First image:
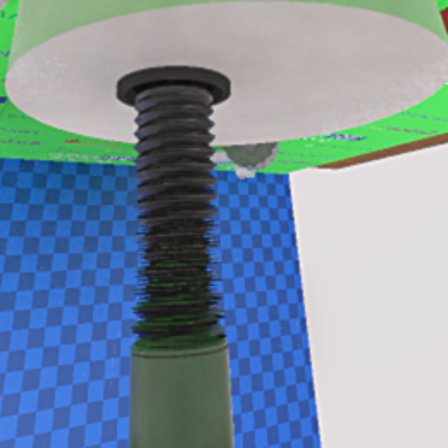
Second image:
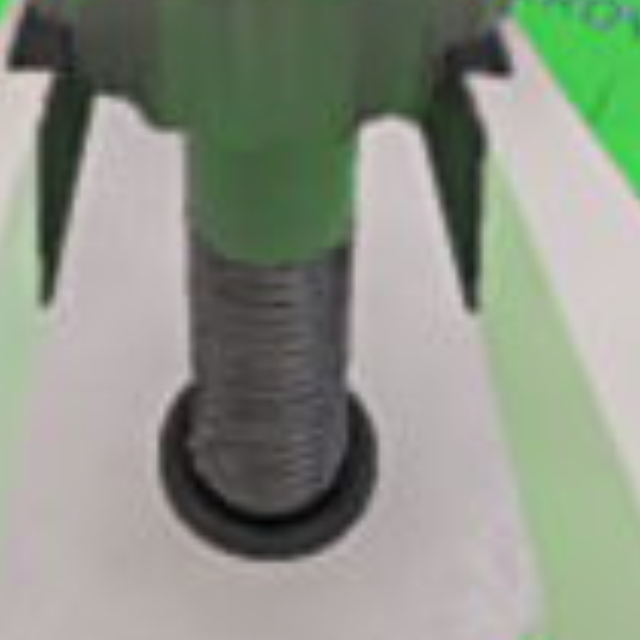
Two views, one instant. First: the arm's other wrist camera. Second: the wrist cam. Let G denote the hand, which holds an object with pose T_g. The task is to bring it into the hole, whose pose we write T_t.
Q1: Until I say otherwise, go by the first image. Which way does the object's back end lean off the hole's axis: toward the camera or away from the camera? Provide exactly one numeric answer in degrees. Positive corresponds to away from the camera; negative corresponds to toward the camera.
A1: 0
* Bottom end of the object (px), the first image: (173,96)
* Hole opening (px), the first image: (174,95)
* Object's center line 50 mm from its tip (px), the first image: (179,340)
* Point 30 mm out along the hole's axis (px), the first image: (174,227)
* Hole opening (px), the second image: (268,447)
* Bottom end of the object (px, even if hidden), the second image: (268,446)
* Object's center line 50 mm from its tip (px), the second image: (269,200)
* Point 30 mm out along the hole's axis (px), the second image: (273,309)
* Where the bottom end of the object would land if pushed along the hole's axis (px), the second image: (268,448)
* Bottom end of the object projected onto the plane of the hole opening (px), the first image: (173,95)
